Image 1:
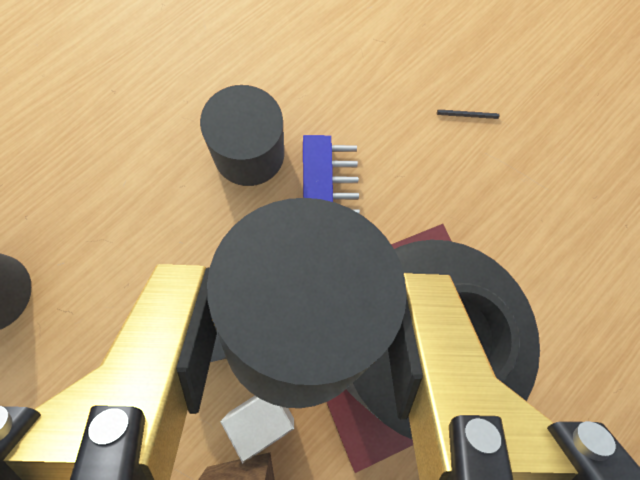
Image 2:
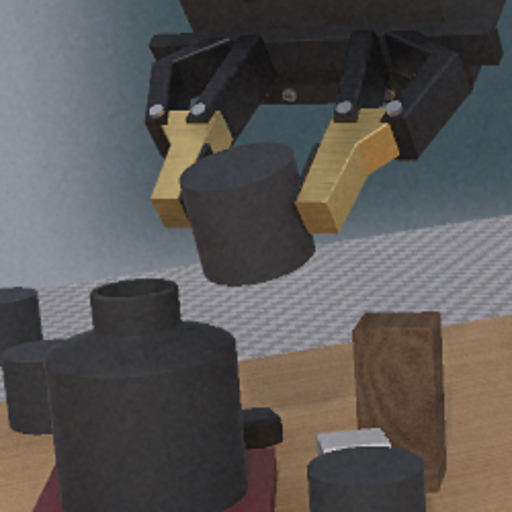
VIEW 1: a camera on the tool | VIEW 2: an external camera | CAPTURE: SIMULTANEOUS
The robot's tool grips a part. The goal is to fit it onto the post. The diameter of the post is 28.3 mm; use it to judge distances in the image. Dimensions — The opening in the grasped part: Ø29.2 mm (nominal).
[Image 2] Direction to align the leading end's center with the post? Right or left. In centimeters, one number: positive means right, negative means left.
-3.89
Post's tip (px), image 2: (133, 288)
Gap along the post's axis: 0.99 cm
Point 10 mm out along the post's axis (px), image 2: (130, 257)
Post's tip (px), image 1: (468, 336)
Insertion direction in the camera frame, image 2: [0.11, 0.95, 0.29]
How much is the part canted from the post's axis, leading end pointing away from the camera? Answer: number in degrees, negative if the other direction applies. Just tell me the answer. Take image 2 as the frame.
11.1
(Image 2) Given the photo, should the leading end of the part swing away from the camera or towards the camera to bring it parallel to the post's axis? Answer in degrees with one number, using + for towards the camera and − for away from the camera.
11.1
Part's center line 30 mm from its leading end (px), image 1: (309, 282)
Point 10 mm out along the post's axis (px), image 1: (485, 335)
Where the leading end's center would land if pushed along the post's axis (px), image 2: (261, 292)
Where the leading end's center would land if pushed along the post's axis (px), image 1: (296, 331)
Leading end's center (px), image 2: (259, 260)
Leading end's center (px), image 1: (297, 330)
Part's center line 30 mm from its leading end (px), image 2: (236, 167)
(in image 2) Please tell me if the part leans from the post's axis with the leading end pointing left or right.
Right
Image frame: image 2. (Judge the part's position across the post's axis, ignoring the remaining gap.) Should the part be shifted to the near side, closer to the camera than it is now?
No
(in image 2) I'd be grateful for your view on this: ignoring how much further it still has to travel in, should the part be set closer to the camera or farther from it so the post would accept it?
farther
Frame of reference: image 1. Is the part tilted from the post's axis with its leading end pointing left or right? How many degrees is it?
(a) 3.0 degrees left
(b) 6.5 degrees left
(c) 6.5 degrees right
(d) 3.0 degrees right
a
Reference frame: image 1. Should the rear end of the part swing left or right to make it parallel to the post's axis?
Left
